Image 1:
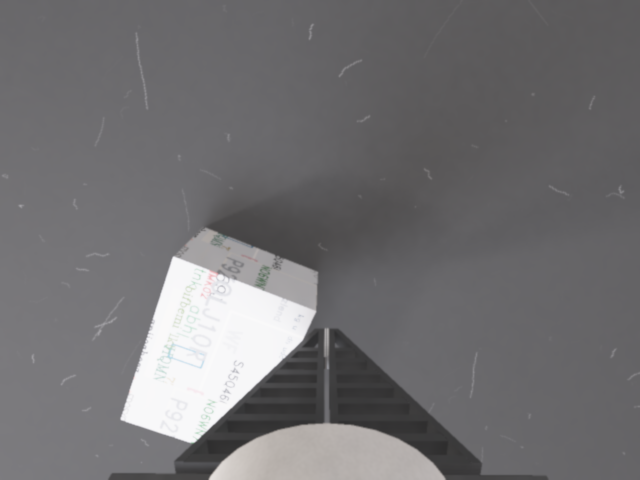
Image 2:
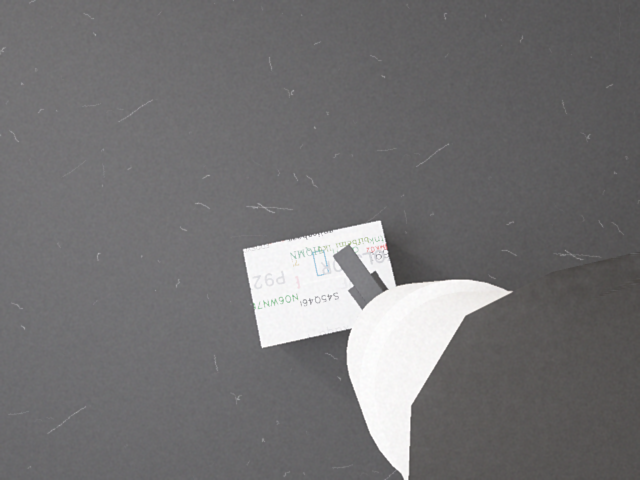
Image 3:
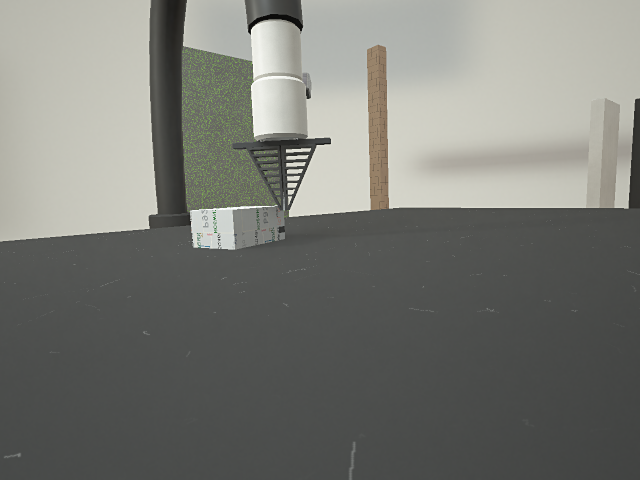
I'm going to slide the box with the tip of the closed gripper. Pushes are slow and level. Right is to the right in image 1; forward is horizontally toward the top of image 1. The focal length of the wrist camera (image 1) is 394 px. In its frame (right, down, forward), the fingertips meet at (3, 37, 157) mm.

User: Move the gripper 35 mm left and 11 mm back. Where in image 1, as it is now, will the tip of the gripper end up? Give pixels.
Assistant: (240, 356)

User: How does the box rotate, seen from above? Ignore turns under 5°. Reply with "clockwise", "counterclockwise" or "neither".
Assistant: counterclockwise

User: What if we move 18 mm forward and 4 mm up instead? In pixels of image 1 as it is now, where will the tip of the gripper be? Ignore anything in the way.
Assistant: (326, 298)

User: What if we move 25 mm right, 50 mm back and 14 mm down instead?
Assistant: (378, 411)

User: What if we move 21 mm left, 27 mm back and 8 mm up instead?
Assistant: (274, 403)

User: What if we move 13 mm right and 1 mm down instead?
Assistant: (358, 333)

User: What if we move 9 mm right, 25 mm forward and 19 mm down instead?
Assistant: (347, 259)

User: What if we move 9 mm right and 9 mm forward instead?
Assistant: (348, 315)

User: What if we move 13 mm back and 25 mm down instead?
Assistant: (326, 329)
